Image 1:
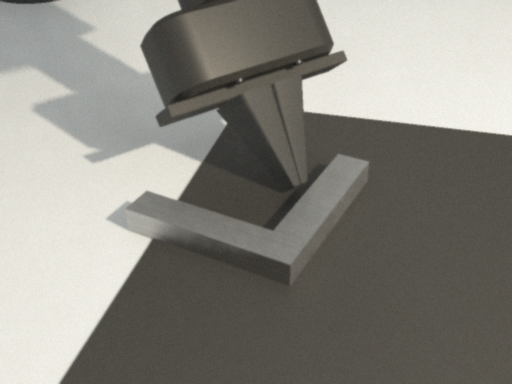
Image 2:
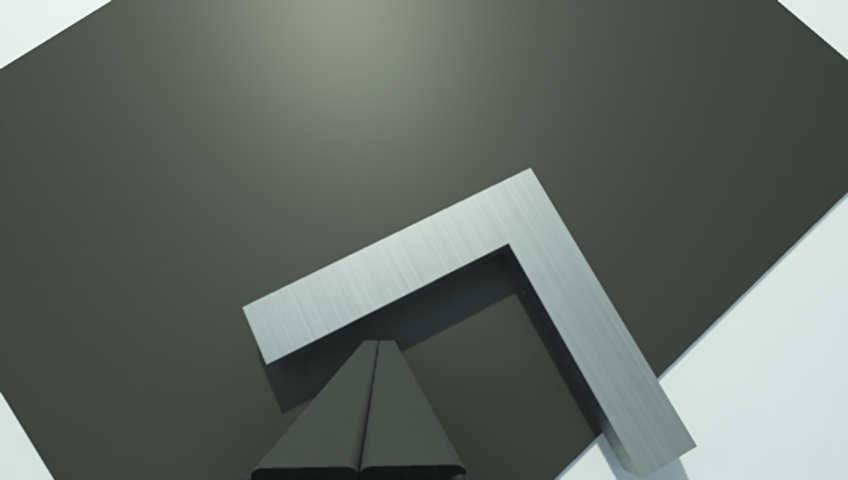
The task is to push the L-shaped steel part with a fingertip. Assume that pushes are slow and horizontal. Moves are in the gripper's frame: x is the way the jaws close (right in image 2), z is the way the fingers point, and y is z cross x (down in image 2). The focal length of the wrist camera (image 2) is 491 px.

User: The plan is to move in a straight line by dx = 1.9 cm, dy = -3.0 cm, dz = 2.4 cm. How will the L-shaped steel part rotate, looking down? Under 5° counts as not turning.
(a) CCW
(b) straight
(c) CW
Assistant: c
